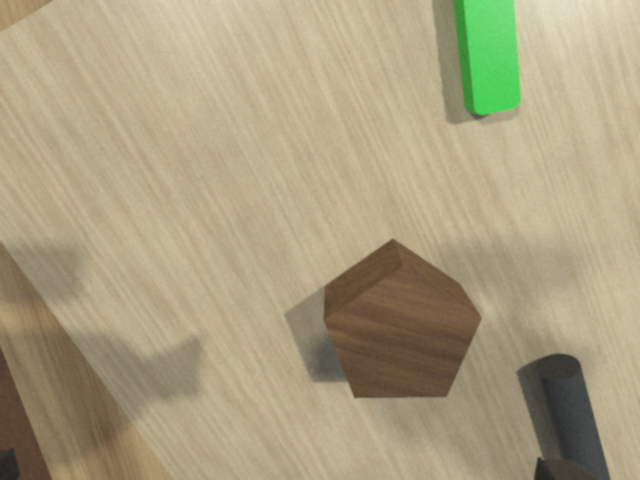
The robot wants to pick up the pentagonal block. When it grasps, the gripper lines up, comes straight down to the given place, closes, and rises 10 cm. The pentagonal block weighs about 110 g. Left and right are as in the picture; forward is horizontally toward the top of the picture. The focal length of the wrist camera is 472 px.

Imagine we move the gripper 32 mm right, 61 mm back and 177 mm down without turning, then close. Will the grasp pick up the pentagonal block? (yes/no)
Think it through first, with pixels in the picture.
Open fingertips: (286, 315) and (449, 316)
Their height above the table: 16 mm
Way in: a finger hits the pentagonal block at (463, 336).
Answer: no
